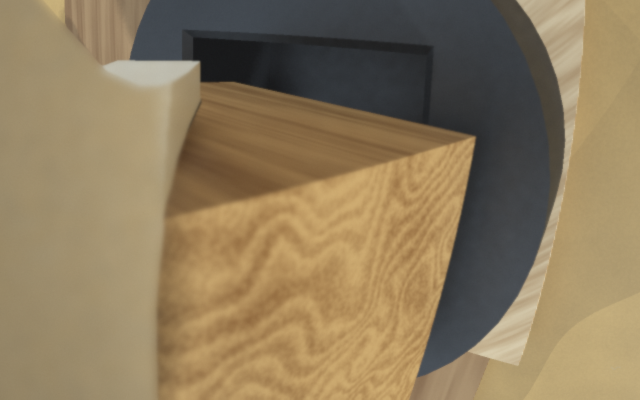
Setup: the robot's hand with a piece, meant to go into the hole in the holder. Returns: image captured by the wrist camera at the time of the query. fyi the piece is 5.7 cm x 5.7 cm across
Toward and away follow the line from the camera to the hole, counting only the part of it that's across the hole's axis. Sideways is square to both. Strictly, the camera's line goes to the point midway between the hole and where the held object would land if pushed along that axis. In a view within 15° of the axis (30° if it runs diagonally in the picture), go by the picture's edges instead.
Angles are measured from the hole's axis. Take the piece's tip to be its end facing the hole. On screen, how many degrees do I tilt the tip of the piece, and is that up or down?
7°, up
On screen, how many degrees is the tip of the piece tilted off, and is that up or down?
7°, down
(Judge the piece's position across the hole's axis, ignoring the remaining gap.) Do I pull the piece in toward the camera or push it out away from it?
Push it out away from the camera, 6.2 mm.
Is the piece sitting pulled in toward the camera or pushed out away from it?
Pulled in toward the camera, 6.2 mm.
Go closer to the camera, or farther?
Farther.
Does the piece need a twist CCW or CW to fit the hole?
It needs a 2° twist CCW.
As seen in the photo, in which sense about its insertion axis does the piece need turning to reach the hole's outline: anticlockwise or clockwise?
anticlockwise
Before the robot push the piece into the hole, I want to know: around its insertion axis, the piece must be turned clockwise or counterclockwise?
Counterclockwise
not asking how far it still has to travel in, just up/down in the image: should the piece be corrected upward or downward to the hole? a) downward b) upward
b
